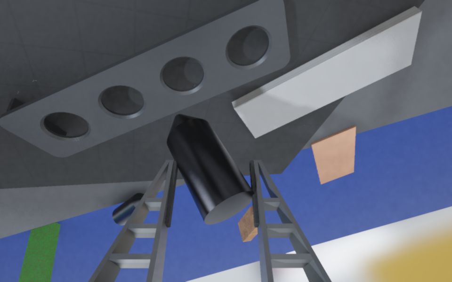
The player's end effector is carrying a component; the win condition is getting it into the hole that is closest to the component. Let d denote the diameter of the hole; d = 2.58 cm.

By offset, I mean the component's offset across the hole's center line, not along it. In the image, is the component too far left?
Yes
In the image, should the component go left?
No
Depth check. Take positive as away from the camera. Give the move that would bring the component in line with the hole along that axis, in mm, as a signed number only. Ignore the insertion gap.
+2
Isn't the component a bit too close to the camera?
Yes
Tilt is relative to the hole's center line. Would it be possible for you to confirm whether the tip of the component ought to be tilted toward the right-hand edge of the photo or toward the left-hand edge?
It ought to be tilted toward the right-hand edge.
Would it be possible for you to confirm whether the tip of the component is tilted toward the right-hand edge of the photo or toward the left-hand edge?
It is tilted toward the left-hand edge.
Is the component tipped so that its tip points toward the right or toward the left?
Its tip points toward the left.
